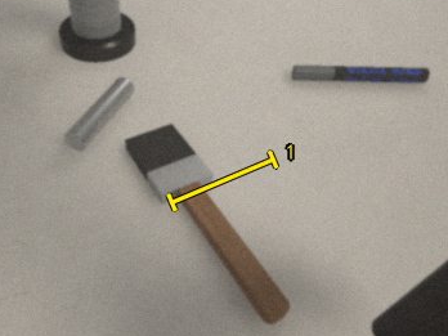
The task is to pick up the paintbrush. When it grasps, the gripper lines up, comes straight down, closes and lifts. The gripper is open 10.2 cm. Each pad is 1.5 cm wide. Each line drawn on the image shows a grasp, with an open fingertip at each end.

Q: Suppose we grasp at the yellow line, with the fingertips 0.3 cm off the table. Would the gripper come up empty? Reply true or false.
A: true
